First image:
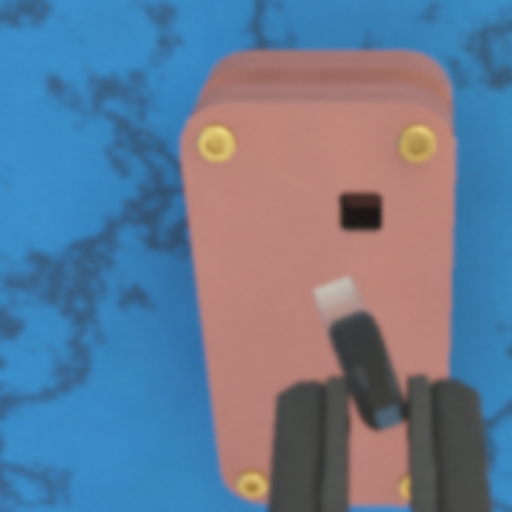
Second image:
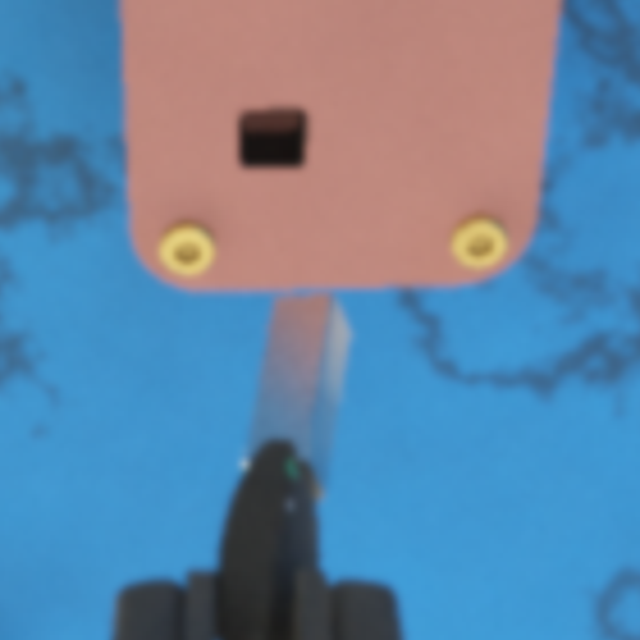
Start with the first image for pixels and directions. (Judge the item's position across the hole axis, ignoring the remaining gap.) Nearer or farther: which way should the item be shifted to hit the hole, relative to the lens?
Farther
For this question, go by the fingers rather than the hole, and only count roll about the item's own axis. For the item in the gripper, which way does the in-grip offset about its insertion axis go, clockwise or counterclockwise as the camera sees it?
counterclockwise
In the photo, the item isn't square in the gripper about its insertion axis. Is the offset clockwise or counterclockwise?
Counterclockwise
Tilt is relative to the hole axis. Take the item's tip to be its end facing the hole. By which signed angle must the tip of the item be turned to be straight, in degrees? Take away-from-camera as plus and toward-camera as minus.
-18°
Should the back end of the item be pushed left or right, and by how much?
Left, 9°
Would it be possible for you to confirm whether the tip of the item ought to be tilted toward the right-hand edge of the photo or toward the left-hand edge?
It ought to be tilted toward the right-hand edge.
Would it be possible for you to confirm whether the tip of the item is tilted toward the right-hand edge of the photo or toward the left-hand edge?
It is tilted toward the left-hand edge.
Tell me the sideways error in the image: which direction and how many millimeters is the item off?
Left, 1.7 mm
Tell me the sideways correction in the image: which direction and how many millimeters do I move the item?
Right, 1.7 mm
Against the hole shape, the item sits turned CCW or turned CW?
CCW
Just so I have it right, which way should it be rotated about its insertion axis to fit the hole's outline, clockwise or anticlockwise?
Clockwise
